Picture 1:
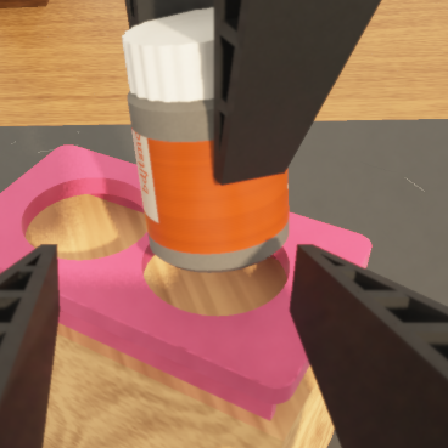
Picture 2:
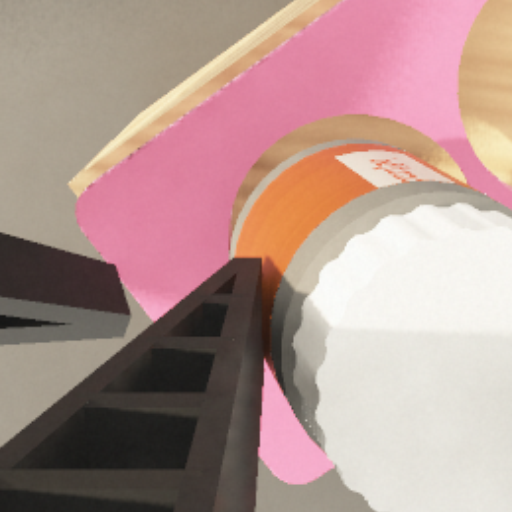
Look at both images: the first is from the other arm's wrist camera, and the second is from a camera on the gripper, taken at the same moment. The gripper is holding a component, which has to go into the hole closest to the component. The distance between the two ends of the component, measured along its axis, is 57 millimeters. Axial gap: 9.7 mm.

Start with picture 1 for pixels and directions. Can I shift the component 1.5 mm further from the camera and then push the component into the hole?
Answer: No. Tilt the component's back end 6° to the right and 11° nearer to the camera, pivoting on its leading end. Then make that move, and guide it straight in.
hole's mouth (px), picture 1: [214, 262]
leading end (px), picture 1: [218, 240]
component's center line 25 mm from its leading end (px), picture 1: [210, 154]
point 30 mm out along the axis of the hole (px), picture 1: [217, 175]
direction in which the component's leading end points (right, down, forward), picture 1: [0.16, 0.84, 0.52]
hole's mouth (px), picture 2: [354, 241]
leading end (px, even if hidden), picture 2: [345, 256]
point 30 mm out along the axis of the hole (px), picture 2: [361, 295]
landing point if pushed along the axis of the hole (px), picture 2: [344, 241]
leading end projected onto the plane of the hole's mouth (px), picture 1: [217, 266]
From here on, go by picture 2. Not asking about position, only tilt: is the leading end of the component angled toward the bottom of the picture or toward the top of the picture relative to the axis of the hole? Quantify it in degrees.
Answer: 0°
